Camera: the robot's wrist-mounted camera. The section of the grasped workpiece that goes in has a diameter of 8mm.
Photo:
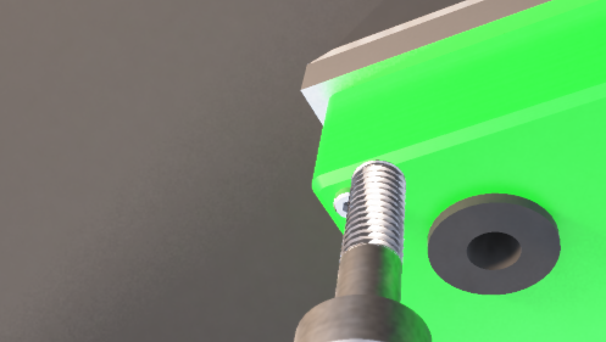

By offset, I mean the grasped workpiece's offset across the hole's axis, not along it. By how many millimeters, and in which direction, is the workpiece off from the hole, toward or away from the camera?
18.8 mm toward the camera
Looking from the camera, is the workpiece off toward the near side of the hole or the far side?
Near side
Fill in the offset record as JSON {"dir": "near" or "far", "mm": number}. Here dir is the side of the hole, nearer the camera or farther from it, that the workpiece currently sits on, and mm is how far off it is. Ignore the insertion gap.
{"dir": "near", "mm": 18.8}
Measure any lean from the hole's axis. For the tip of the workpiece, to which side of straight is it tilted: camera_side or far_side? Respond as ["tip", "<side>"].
["tip", "far_side"]
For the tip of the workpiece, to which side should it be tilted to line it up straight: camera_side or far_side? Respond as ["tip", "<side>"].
["tip", "camera_side"]
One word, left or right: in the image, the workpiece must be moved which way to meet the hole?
right
